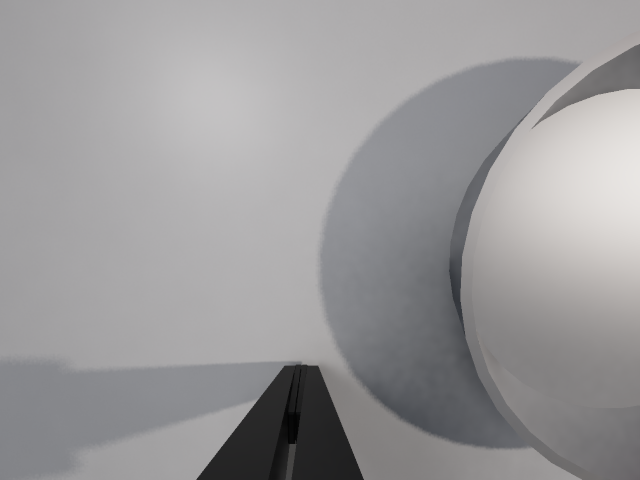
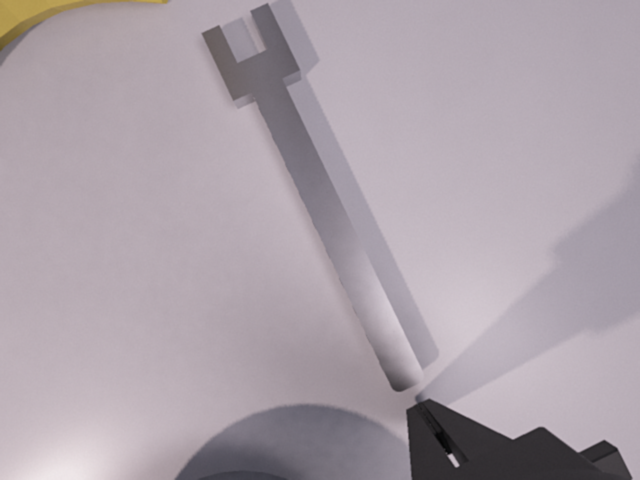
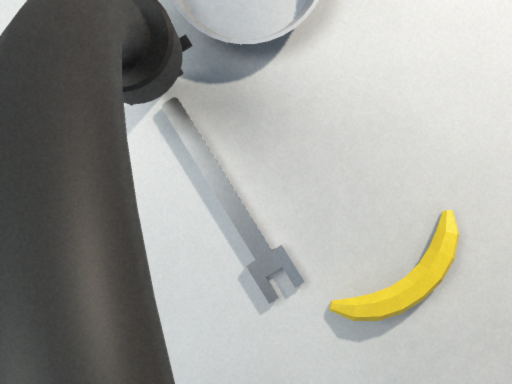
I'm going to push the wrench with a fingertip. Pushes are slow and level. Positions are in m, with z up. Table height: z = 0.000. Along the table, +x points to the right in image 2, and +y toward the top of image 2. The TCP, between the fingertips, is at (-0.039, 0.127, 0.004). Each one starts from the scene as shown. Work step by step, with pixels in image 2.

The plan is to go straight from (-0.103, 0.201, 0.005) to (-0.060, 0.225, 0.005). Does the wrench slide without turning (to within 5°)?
Center of mass: (312, 182)
Path: (299, 269) to (381, 224)
Looking along the push, its line passes 0.037 m right of the center of mass.
Pushing on the right turns it counterclockwise.
Answer: No

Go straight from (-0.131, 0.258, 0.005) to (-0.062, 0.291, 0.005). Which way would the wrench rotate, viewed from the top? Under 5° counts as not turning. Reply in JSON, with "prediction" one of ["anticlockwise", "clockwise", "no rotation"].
Center of mass: (312, 182)
Path: (248, 163) to (376, 104)
Looking along the push, its line passes 0.024 m left of the center of mass.
Pushing on the left turns it clockwise.
Answer: {"prediction": "clockwise"}

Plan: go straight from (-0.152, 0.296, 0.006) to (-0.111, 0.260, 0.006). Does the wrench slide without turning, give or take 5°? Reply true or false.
Center of mass: (312, 182)
Path: (209, 94) to (284, 158)
The line of the push goes through the center of mass.
That leaves almost no lever to turn it.
Answer: true

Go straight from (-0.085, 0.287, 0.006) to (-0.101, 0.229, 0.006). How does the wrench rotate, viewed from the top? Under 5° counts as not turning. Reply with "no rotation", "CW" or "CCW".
Center of mass: (312, 182)
Path: (332, 109) to (302, 217)
The line of the push goes through the center of mass.
That leaves almost no lever to turn it.
Answer: no rotation

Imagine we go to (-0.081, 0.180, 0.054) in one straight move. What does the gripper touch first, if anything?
Path of the gripper's tip: (421, 413) to (349, 328)
Height above the table: 0.004 m to 0.054 m
Nothing is in the way.
Answer: Nothing

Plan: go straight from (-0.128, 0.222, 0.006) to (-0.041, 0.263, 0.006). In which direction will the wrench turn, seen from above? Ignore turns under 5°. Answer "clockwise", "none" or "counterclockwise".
Center of mass: (312, 182)
Path: (252, 231) to (414, 154)
Looking along the push, its line passes 0.010 m right of the center of mass.
Pushing on the right turns it counterclockwise.
Answer: counterclockwise

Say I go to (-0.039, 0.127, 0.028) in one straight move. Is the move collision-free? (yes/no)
Path of the gripper's tip: (421, 413) to (436, 435)
Height above the table: 0.004 m to 0.028 m
Nothing is in the way.
Answer: yes

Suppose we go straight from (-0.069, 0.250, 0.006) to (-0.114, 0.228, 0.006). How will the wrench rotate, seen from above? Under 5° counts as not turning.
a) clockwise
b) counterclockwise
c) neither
Center of mass: (312, 182)
Path: (364, 178) to (279, 218)
Looking along the push, its line passes 0.010 m left of the center of mass.
Pushing on the left turns it clockwise.
Answer: a
